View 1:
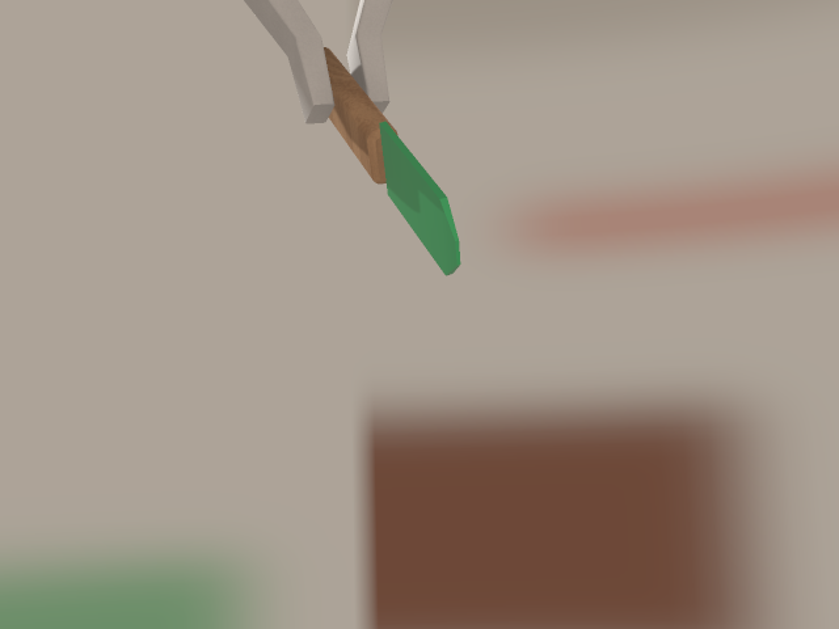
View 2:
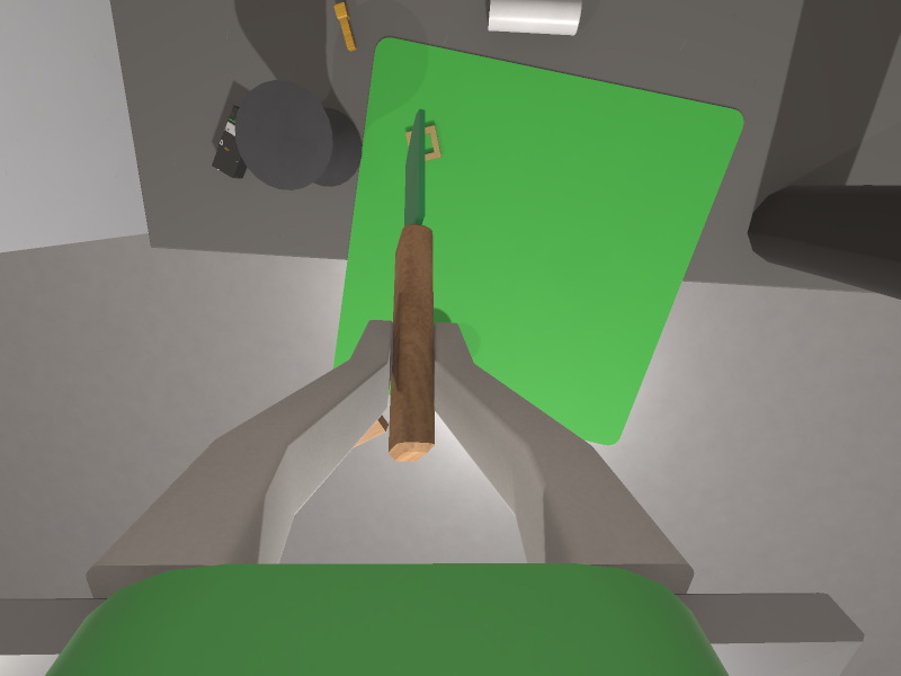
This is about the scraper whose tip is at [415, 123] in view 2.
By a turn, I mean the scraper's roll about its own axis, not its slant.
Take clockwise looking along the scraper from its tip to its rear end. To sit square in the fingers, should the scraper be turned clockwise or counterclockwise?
Clockwise
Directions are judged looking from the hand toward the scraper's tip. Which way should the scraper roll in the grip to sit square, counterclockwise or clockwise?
Counterclockwise
